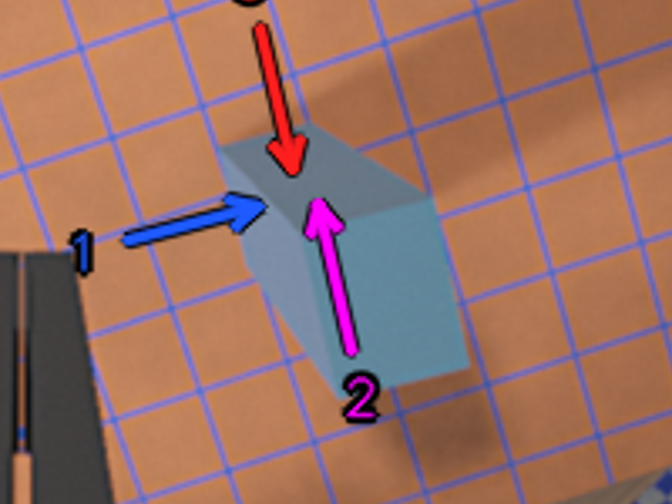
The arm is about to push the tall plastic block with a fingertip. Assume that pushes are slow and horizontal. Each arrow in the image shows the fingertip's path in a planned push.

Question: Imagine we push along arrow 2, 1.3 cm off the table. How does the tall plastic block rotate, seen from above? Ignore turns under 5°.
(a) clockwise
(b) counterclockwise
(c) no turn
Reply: b
